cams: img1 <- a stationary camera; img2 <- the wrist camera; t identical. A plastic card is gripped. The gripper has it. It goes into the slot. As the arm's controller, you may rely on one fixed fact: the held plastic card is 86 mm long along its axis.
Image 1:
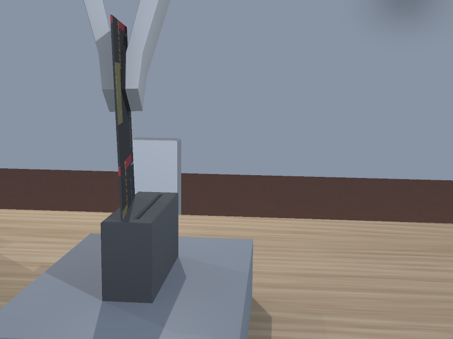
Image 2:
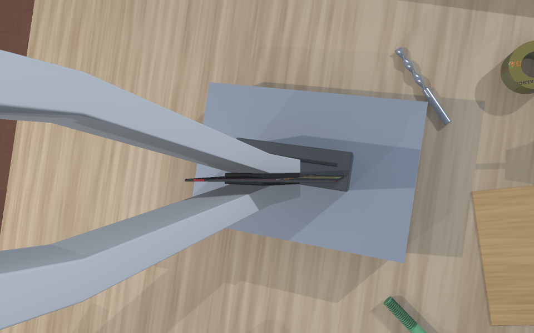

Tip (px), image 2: (298, 175)
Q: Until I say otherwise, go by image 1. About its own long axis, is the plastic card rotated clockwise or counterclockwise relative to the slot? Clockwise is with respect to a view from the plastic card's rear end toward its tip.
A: Counterclockwise
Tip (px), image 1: (128, 207)
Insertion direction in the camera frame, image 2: [0.25, 0.04, 0.97]
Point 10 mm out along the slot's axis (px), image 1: (149, 185)
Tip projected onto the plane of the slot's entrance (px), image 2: (298, 175)
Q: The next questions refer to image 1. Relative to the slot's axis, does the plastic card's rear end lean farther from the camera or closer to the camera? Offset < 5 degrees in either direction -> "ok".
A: ok
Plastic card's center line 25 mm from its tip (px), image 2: (289, 176)
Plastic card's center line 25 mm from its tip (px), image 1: (126, 154)
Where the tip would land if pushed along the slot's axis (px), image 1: (128, 207)
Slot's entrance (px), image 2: (289, 159)
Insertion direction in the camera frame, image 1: [-0.01, 0.99, 0.15]
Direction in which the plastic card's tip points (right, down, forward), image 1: [0.02, 0.99, 0.15]
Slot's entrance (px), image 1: (149, 205)
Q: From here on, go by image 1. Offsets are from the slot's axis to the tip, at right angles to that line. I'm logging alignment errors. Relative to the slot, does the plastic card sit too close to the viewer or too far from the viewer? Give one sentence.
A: It sits too close to the viewer.
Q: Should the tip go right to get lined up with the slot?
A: Yes
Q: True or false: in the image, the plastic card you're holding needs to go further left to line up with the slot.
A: False
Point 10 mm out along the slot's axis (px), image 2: (286, 158)
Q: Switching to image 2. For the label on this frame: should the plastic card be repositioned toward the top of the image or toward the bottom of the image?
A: Top
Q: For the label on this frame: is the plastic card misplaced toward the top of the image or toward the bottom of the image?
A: Bottom
